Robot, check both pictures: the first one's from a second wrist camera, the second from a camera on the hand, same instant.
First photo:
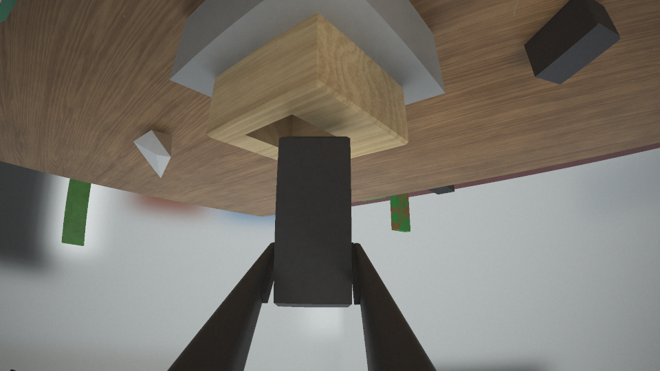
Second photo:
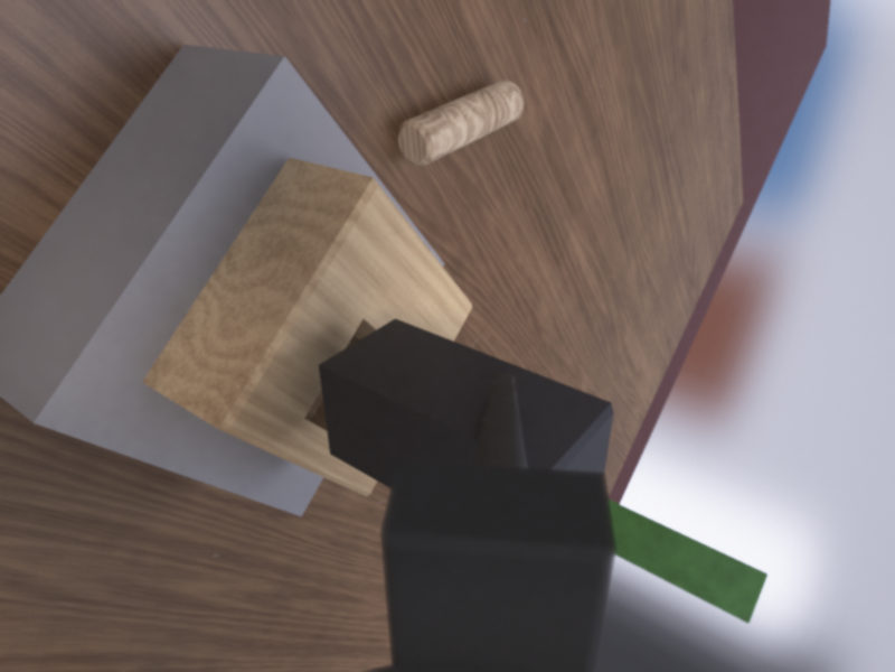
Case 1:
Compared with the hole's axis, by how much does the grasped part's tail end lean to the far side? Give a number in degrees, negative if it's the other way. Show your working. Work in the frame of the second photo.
Tip at (359, 383)
30 mm back along its center line: (464, 433)
If it were straight, that would be at (463, 432)
The difference has a component of 0.9 px to the far side
At about 2.24 px/mm, that's 0.9 / 2.24 = 0.4 mm
Its tail end leans asin(0.4 / 30) = 1° that way, so its tip points to the near side
Final answer: 1
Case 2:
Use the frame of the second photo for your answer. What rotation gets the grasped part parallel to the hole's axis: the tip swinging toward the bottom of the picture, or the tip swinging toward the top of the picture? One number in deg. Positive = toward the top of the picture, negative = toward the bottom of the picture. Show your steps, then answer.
Tip at (359, 383)
30 mm back along its center line: (464, 433)
If it were straight, that would be at (463, 432)
The difference has a component of 0.3 px toward the bottom of the picture
At about 4.86 px/mm, that's 0.3 / 4.86 = 0.1 mm
Its tail end leans asin(0.1 / 30) = 0° that way
Final answer: 0
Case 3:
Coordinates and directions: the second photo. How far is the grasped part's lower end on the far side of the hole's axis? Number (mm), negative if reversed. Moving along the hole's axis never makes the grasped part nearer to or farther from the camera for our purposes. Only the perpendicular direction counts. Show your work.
The second photo: tip at (359, 383), hole at (363, 388)
The first photo: tip at (316, 147), hole at (291, 135)
Let g be the gap along the axis, d the offset away from the second photo's camera, and s the offset downward in the second photo
s ≈ -0.6 mm
In the second photo it looks -1.3 mm out along the axis: 0.8 g + 0.6 d = -1.3
In the first photo it looks 9.3 mm across the axis (right is positive): -0.62 d - 0.79 s = 9.3
Solving: g = 9.1 mm, d = -14.2 mm
Final answer: -14.2
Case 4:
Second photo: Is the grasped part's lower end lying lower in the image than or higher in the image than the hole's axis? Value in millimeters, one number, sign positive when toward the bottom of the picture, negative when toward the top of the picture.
-0.6
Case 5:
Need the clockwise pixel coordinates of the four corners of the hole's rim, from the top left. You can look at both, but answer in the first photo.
(245, 134), (292, 114), (338, 137), (291, 152)
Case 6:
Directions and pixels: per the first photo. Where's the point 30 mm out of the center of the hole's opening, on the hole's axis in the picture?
(289, 206)
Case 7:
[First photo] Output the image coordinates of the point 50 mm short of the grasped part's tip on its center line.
(314, 283)
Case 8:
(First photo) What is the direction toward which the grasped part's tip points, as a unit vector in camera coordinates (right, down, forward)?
[0.00, -0.97, 0.26]
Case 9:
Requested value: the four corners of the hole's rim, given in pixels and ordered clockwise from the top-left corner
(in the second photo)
(363, 318), (412, 362), (362, 451), (304, 418)
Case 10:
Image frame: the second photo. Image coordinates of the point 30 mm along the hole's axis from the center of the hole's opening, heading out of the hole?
(456, 432)
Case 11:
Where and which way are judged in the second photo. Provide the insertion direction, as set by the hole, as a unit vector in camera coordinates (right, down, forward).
[-0.79, -0.30, 0.53]
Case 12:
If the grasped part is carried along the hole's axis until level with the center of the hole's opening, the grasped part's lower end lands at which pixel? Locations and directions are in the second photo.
(331, 370)
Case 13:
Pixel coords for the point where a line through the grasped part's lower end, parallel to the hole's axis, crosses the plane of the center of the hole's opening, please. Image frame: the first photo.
(316, 125)
